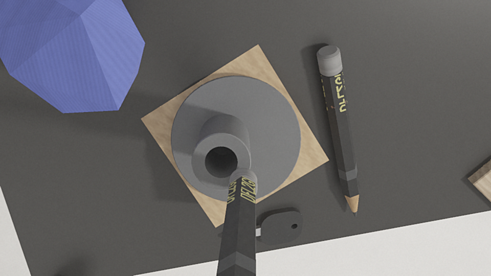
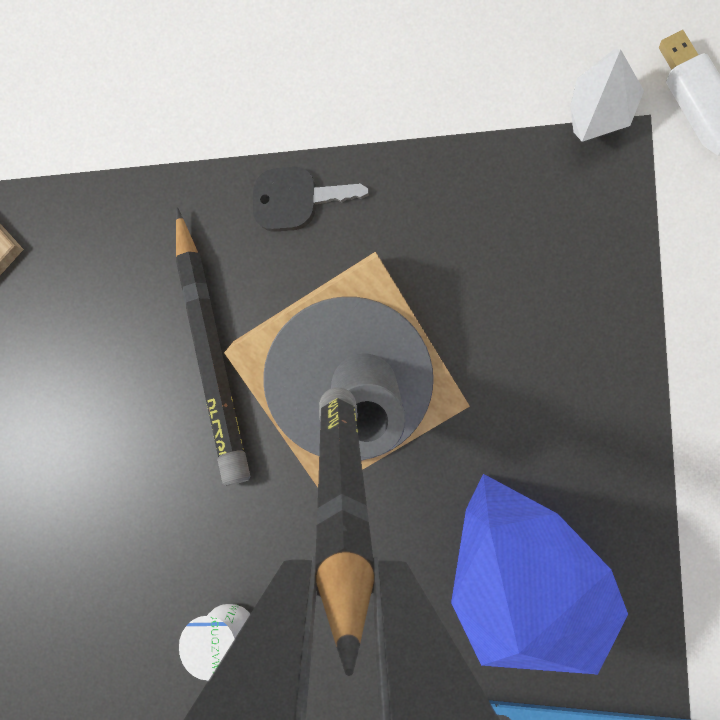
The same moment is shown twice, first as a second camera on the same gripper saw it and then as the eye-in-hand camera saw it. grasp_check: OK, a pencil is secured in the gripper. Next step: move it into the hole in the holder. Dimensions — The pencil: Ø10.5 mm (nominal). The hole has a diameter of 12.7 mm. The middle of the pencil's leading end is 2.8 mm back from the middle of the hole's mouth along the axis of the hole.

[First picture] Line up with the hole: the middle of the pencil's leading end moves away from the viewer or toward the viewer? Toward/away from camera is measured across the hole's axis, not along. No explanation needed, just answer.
Toward
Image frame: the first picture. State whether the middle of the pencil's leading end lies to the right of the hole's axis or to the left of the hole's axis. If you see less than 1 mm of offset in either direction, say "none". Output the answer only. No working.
Right
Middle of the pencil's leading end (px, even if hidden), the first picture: (243, 180)
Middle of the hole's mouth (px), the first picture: (221, 162)
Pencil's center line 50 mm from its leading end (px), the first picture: (239, 234)
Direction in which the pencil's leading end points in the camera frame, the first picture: [0.02, -0.23, 0.97]
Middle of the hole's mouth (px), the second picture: (366, 421)
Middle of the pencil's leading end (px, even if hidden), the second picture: (337, 403)
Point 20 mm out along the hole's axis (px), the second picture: (368, 445)
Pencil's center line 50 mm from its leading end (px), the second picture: (340, 472)
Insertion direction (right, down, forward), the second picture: [-0.01, -0.23, 0.97]
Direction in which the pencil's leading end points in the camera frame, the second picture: [-0.04, -0.23, 0.97]
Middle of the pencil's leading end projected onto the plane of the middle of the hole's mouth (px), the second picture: (337, 401)
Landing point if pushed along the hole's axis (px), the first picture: (243, 178)
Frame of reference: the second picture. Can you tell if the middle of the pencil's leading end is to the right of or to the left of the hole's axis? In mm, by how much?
Left, 8 mm
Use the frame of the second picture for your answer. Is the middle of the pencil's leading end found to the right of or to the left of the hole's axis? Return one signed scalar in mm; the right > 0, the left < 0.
-8
